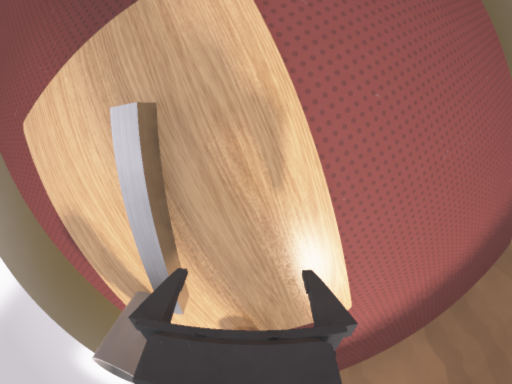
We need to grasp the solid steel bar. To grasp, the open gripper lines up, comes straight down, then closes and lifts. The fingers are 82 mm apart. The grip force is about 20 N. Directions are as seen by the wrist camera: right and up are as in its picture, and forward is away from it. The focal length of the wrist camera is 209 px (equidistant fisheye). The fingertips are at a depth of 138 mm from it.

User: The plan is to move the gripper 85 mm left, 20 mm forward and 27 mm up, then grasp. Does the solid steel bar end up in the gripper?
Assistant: Yes

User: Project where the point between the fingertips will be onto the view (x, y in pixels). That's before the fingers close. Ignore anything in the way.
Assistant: (145, 226)

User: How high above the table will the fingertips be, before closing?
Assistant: 18 mm
